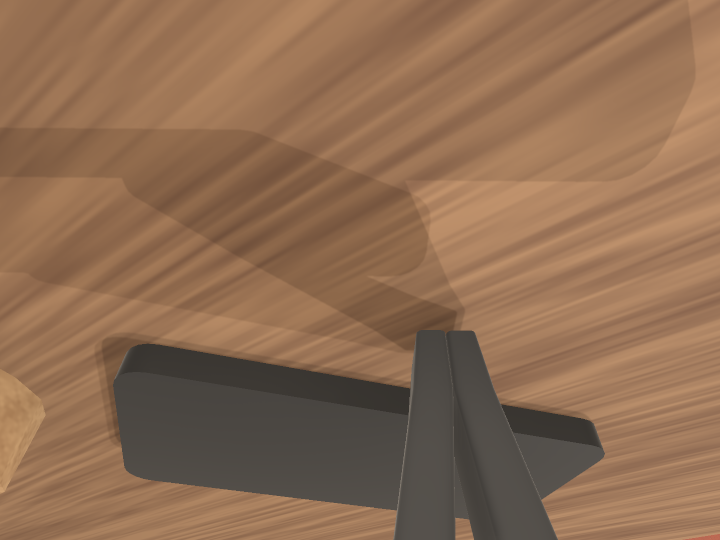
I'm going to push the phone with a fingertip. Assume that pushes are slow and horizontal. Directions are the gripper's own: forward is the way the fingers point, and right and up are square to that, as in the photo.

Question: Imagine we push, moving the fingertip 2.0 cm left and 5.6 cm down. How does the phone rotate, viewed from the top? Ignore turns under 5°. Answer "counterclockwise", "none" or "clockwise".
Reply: none
